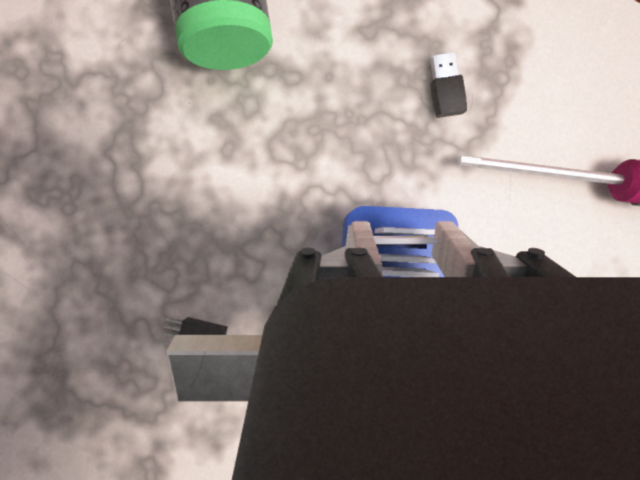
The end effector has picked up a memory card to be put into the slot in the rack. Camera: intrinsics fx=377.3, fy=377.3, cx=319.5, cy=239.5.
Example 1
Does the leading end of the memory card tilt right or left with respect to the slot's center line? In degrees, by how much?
Right, 1°
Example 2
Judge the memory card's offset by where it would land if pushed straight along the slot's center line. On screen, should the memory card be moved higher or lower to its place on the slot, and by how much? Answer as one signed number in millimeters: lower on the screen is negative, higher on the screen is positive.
-3 mm
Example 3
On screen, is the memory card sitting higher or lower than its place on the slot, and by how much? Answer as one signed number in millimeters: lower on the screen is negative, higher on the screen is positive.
+3 mm
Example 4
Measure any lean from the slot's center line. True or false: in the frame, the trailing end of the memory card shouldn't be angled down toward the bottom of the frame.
True
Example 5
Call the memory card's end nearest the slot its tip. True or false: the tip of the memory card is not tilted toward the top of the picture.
False
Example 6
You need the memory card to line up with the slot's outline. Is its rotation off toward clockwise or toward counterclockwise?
It's off toward counterclockwise.
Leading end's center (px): (388, 238)
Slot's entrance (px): (400, 244)
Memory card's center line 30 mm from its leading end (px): (404, 240)
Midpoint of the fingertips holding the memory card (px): (400, 238)
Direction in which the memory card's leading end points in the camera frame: [0.00, -0.03, 1.00]
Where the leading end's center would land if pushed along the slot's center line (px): (384, 238)
